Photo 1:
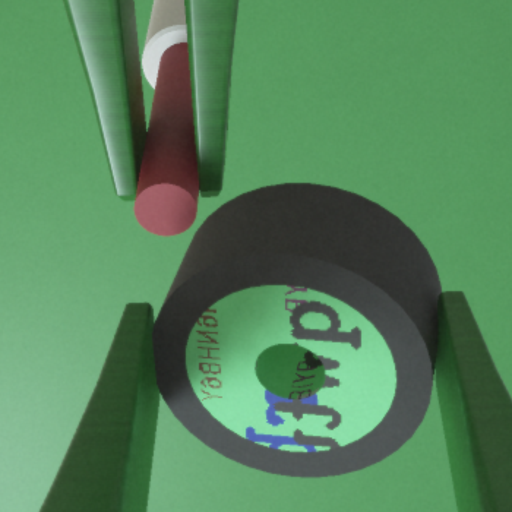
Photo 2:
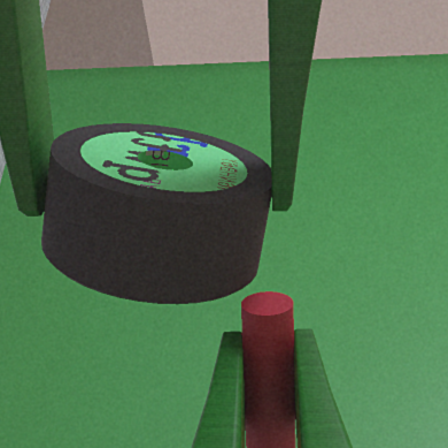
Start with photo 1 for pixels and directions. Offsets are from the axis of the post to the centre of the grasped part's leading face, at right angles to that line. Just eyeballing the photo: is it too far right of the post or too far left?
It's too far right.
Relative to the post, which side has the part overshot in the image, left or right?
Right
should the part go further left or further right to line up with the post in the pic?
further left
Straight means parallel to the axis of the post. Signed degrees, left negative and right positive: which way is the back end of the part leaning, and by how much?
-11°
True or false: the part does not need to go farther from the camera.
True
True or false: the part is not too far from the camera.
False
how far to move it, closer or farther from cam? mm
closer, 9.7 mm
